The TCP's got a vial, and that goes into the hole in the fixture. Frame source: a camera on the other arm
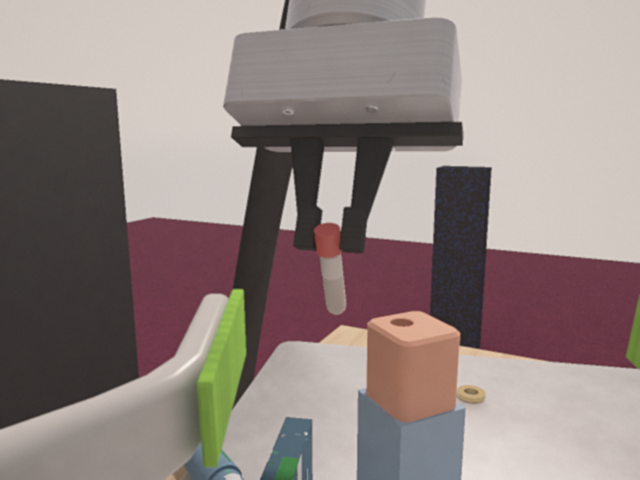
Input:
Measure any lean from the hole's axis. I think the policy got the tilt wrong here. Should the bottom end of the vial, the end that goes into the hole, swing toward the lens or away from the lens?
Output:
toward
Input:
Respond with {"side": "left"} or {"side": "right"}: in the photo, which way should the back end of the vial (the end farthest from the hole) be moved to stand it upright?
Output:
{"side": "right"}
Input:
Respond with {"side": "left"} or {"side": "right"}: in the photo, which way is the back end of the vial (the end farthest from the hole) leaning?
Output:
{"side": "left"}
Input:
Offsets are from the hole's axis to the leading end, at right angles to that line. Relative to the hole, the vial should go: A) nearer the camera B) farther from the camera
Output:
A
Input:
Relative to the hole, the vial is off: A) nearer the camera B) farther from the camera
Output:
B
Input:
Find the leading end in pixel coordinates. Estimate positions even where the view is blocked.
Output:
[337, 311]
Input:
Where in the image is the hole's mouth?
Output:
[401, 322]
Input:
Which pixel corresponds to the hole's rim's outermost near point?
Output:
[402, 326]
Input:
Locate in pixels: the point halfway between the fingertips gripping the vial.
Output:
[328, 250]
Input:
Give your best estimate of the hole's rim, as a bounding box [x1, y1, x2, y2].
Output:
[390, 318, 413, 326]
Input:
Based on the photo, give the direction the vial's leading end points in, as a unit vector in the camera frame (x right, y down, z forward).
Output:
[0.11, 0.83, 0.54]
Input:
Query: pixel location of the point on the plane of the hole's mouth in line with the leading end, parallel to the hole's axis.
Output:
[337, 314]
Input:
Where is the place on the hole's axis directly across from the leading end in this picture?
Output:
[401, 319]
